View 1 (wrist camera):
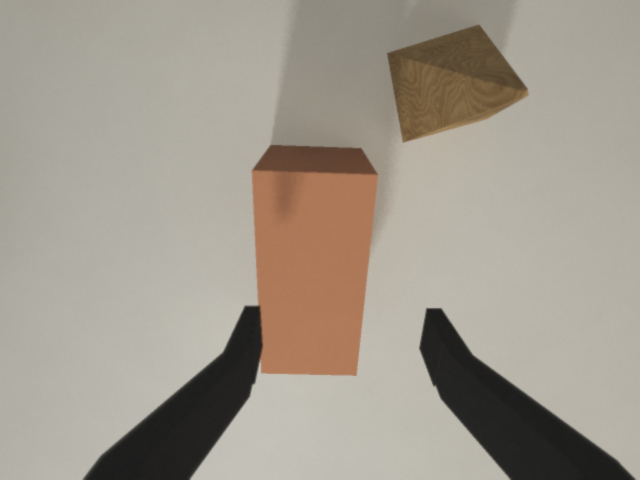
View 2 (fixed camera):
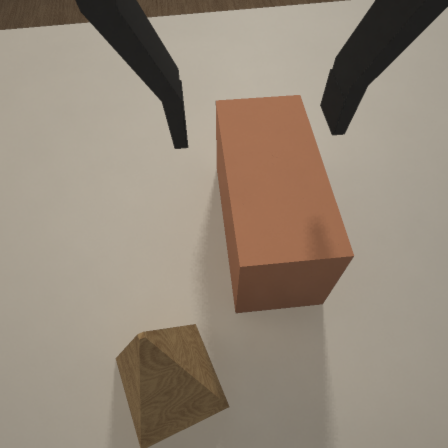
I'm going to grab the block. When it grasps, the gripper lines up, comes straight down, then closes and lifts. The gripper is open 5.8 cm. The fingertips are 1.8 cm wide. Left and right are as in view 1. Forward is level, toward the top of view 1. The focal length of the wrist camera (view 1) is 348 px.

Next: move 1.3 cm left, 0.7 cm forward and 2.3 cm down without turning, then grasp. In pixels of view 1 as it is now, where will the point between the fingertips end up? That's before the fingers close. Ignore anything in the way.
(308, 278)

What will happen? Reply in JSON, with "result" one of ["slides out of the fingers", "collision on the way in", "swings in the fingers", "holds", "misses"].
{"result": "misses"}

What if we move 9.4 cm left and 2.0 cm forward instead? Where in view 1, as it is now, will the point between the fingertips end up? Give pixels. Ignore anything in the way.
(64, 280)

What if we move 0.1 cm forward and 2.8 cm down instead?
(338, 283)
